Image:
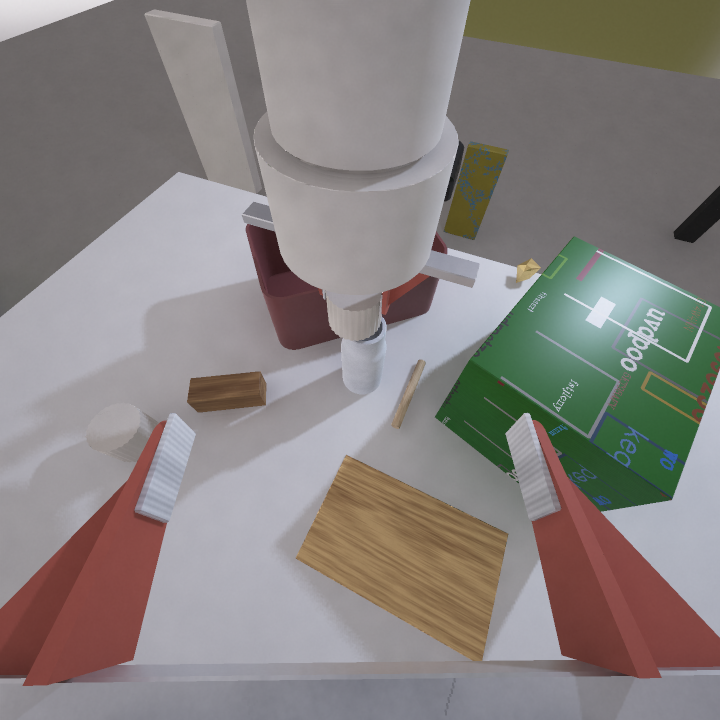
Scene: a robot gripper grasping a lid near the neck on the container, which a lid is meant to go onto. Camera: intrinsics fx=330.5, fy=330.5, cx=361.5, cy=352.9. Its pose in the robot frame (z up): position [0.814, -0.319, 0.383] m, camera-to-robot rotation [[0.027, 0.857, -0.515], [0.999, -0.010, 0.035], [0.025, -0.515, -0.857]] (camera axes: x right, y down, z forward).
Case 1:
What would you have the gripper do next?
Move the lid 7 mm right and 3 mm to the near side. Then push it straight on.
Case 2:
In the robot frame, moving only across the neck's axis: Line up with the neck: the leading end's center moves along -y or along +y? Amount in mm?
+y, 7 mm
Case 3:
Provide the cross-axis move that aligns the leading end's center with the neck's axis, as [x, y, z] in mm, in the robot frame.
[3.4, 7.0, 0.0]
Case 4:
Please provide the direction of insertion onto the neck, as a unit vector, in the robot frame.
[0.00, 0.00, -1.00]
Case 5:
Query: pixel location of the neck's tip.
(364, 325)
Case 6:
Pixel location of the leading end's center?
(354, 319)
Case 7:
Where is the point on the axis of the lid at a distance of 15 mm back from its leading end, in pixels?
(355, 305)
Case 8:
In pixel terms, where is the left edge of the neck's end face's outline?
(343, 325)
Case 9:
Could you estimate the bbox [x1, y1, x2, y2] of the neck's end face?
[343, 309, 385, 343]
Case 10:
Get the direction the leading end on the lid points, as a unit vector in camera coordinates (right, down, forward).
[-0.02, 0.52, 0.86]
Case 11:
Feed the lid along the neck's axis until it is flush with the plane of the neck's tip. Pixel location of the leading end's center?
(354, 322)
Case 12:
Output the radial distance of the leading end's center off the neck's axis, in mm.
8 mm
